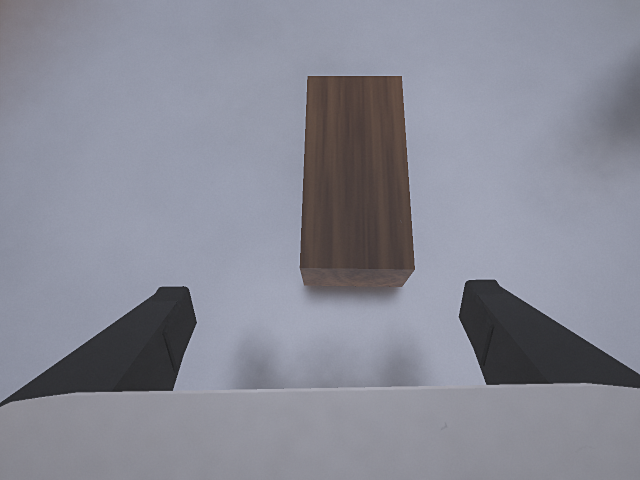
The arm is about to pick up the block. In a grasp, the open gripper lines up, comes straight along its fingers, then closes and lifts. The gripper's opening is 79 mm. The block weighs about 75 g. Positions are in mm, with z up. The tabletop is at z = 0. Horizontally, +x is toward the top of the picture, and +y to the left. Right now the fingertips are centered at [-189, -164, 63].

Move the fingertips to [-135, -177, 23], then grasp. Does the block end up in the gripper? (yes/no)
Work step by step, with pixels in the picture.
Open fingertips: [266, 199] and [446, 194]
Their height above the table: 23 mm
Way in: clear.
The fingers overlap it by 16 mm from their tips.
Width at the pads: 45 mm
Once gripped, the pads press on it head-on.
Weight: about 75 g
Center of mass: [353, 179]
The pads can hold that.
Answer: yes

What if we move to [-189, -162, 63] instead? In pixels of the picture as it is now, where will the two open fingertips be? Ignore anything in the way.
[186, 305] and [453, 299]

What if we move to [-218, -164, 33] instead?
[212, 406] and [444, 401]

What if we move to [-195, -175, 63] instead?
[227, 324] and [501, 318]

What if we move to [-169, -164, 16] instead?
[234, 279] and [420, 275]

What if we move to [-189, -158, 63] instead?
[172, 305] and [439, 299]

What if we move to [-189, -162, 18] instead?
[224, 327] and [420, 322]
